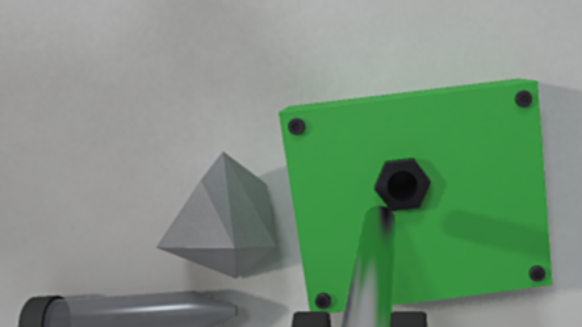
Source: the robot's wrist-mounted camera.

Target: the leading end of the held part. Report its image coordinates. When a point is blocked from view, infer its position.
(379, 220)
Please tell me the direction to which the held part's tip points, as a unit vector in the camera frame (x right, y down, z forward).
[0.00, -0.23, 0.97]
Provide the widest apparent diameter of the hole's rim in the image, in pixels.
31 px
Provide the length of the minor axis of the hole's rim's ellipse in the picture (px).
30 px
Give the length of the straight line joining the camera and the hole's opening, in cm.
20.8 cm
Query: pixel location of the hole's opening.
(402, 185)
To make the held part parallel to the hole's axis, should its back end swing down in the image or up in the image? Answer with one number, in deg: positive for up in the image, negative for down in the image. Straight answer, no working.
2.0
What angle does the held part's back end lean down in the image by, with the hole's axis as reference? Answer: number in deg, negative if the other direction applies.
2.0
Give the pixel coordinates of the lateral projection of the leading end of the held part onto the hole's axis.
(404, 194)
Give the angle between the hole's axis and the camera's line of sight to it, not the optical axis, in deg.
11.7 deg
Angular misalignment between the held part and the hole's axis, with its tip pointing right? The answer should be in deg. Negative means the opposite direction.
2.5
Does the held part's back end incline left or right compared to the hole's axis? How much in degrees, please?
Left, 2.5 deg
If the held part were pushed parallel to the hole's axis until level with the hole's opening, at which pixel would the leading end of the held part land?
(379, 210)
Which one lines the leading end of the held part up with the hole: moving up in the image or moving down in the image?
Up
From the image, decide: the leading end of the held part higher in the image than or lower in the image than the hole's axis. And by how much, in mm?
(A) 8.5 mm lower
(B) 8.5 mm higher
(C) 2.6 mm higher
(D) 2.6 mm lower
A
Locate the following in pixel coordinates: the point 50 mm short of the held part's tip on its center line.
(372, 281)
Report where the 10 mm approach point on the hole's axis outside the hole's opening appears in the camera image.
(403, 192)
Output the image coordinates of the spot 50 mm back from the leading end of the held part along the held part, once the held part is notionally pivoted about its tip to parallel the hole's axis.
(381, 273)
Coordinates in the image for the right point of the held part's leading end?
(395, 220)
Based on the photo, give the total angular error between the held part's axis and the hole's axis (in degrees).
3.2 deg
